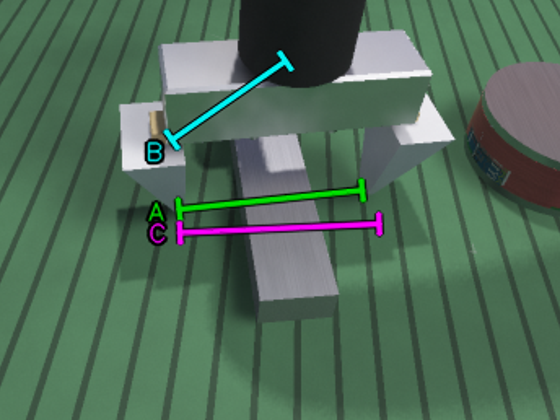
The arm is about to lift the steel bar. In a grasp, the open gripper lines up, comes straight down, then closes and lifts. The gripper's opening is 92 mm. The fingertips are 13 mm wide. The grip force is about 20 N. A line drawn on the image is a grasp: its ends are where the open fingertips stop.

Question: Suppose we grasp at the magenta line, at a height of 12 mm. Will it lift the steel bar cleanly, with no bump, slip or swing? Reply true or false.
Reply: true
